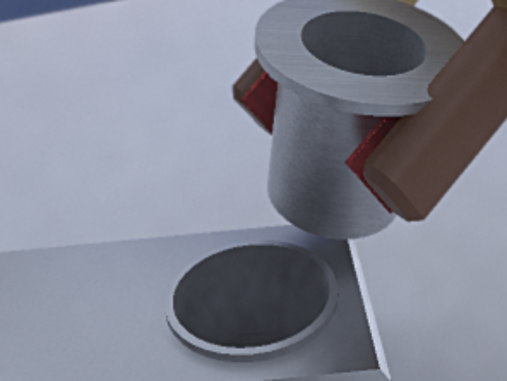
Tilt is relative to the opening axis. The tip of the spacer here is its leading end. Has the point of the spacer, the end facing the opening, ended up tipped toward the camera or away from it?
Away from it

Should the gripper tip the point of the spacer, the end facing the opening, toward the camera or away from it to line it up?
Toward the camera

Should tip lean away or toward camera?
toward

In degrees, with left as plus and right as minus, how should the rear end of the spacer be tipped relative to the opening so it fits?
+9°

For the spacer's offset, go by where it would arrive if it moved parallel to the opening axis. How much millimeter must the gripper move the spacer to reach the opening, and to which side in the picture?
16.5 mm to the left

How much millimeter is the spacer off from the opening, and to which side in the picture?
16.5 mm to the right

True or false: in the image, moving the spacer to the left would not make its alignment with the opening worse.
True

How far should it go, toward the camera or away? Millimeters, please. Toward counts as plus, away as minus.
+21.6 mm

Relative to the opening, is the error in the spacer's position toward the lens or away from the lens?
Away from the lens
